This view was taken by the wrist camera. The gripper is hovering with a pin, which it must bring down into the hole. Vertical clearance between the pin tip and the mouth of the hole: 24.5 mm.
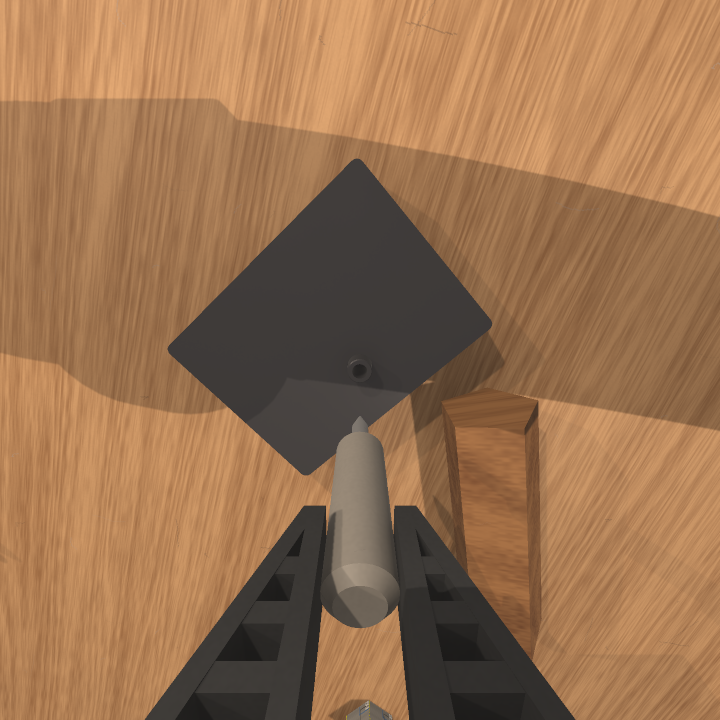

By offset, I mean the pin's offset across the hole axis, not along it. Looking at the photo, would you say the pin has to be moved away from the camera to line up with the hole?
No
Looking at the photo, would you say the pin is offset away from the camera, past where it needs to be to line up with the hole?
Yes
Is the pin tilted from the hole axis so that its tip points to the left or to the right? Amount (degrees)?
0 deg
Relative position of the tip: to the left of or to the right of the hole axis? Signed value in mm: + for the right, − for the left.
0.1
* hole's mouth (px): (359, 371)
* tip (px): (360, 417)
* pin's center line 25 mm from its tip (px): (360, 462)
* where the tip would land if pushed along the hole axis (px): (360, 387)
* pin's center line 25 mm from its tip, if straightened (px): (360, 462)
